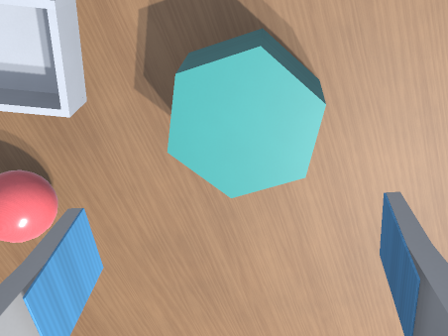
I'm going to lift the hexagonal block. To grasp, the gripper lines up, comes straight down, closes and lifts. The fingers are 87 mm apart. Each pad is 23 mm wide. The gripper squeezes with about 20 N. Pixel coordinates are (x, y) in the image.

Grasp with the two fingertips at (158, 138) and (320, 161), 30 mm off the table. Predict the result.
It's held firmly, and lifts cleanly.
